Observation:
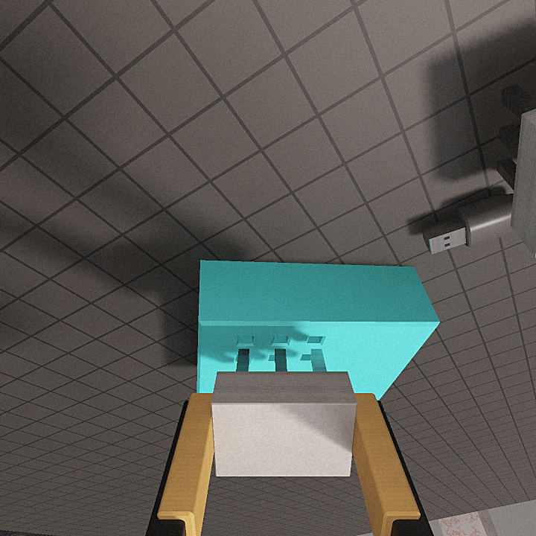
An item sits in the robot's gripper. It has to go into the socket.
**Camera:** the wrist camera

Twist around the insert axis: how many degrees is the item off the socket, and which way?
7°, counterclockwise

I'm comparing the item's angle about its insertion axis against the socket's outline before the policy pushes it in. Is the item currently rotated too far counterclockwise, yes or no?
Yes.

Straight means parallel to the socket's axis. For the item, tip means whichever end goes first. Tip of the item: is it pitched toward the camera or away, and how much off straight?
Away, 26°

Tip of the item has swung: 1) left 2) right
2

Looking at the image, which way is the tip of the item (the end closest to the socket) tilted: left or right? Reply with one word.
right
